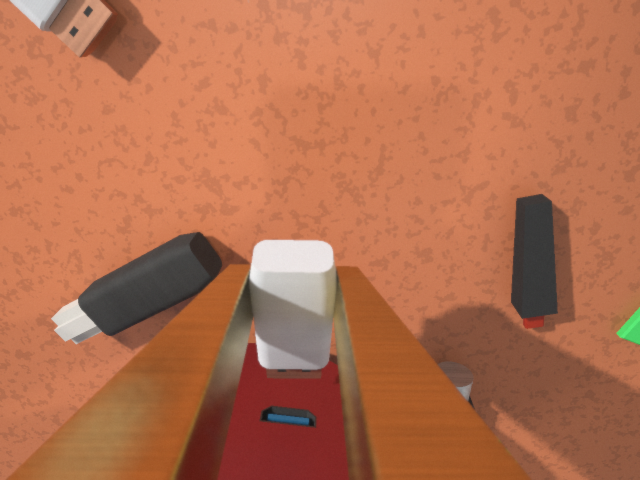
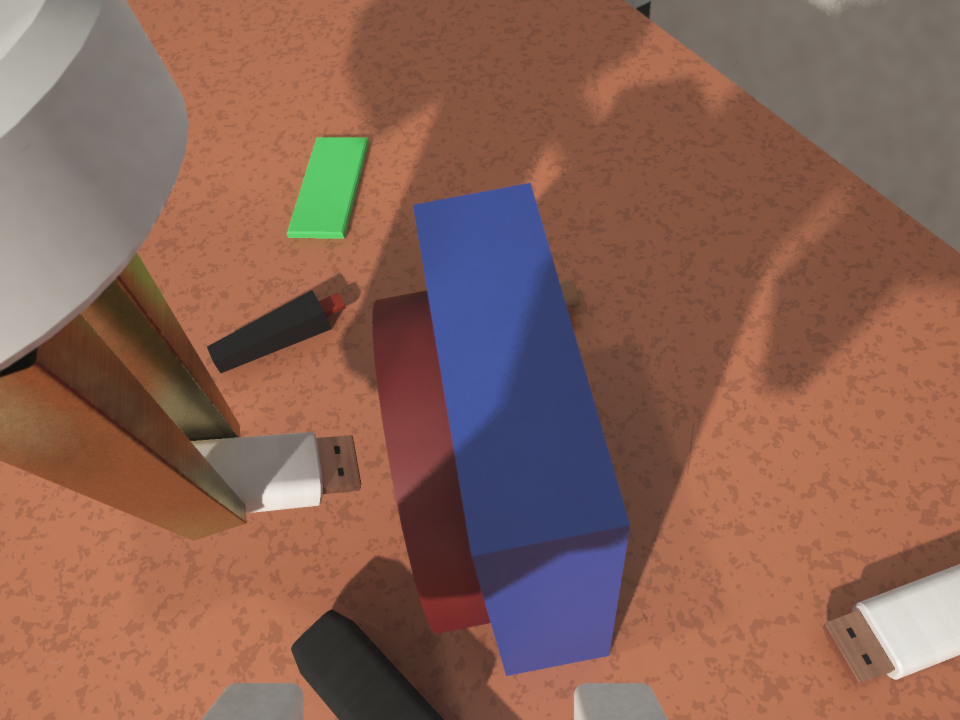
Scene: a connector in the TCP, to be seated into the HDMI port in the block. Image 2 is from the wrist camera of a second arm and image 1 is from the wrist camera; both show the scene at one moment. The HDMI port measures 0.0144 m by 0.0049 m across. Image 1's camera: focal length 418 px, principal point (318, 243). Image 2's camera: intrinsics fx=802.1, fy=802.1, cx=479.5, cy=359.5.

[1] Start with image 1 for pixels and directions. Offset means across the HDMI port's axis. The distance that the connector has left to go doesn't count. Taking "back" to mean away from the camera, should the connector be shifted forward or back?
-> forward

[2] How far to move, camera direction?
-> 3 mm toward the camera.

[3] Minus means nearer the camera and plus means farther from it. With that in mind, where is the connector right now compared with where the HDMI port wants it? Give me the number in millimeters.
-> +3 mm

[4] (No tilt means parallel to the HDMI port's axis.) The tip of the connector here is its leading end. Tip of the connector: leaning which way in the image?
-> Right

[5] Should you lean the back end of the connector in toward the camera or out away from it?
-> away

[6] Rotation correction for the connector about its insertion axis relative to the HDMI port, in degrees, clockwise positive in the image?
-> +4.2

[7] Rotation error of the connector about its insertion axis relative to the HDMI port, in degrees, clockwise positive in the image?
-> -4.2
